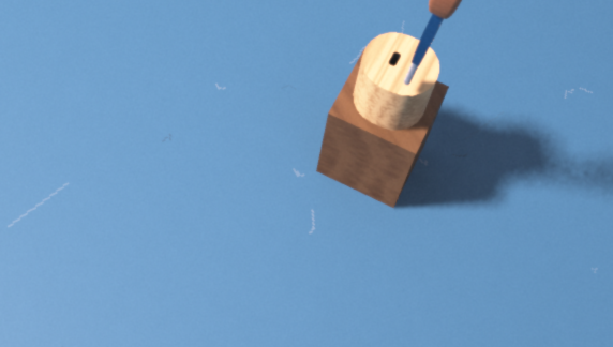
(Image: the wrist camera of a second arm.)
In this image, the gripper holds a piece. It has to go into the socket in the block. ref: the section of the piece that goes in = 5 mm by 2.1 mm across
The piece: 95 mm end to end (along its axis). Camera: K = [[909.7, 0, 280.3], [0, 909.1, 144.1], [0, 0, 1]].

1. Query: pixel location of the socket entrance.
[394, 58]
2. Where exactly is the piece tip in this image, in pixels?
[408, 78]
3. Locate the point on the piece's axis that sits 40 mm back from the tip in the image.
[439, 12]
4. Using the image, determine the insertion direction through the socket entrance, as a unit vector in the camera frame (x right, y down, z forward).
[-0.06, 0.46, 0.88]
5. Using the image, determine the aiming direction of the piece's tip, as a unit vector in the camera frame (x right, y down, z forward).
[-0.08, 0.38, 0.92]
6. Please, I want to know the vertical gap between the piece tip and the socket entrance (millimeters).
6 mm
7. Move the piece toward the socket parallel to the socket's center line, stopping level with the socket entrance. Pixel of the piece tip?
[405, 88]
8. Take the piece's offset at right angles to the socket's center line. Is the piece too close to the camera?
Yes.
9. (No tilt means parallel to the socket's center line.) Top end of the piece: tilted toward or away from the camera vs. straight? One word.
toward
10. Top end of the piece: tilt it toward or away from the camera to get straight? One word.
away
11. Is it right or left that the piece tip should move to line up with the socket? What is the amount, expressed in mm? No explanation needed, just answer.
Left, 6 mm
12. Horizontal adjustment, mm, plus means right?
-6 mm
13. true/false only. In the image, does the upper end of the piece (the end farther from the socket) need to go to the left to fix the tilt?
true
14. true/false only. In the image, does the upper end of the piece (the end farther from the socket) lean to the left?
false
